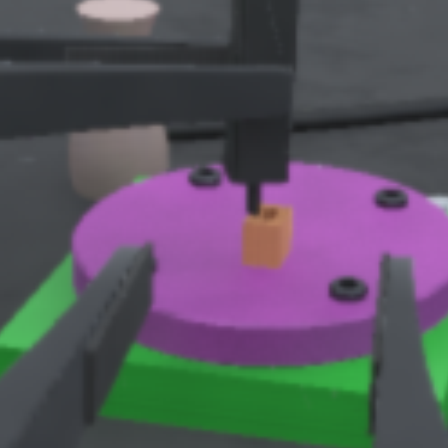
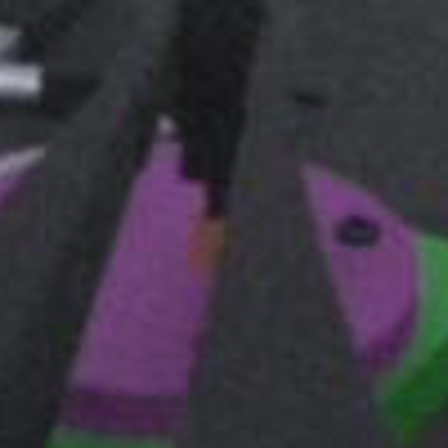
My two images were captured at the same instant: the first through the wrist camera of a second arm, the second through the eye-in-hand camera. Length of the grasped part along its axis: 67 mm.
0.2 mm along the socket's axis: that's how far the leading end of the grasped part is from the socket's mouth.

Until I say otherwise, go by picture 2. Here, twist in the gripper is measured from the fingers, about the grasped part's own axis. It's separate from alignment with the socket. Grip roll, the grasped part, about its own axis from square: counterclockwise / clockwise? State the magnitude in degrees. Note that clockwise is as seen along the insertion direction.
Can't tell exactly from this view: probably between 10° clockwise and 25° counterclockwise. A closer look or another angle would help.
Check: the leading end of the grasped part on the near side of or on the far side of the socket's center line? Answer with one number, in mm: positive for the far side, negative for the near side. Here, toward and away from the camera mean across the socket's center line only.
-2
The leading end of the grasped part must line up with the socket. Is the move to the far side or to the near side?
Far side
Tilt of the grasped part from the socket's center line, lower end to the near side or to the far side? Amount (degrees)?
2° to the near side
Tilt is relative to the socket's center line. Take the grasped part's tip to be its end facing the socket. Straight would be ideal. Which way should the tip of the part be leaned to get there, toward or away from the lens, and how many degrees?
Away from the lens, 2°
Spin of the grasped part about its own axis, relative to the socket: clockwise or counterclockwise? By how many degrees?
Unclear from this view: probably between 1° counterclockwise and 35° counterclockwise. A closer look or another angle would help.
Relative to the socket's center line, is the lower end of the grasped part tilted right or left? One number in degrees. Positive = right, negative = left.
0
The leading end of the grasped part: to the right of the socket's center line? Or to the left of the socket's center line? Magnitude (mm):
1 mm left
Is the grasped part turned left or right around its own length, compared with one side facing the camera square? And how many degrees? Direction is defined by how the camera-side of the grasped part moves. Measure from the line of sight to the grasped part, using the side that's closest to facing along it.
Unclear from this view: probably between 36° left and 26° right. I'd look again from closer, or from another side.
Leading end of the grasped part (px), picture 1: (252, 211)
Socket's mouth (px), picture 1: (268, 214)
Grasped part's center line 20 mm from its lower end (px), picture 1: (259, 99)
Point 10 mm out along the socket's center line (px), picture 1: (269, 159)
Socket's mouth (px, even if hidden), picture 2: (230, 210)
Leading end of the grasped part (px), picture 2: (219, 217)
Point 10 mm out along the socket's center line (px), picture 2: (231, 140)
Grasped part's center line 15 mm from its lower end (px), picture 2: (220, 108)
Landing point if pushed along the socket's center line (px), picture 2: (219, 218)
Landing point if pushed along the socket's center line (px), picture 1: (252, 212)
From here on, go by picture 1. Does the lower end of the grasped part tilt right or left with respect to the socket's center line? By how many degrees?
2° left
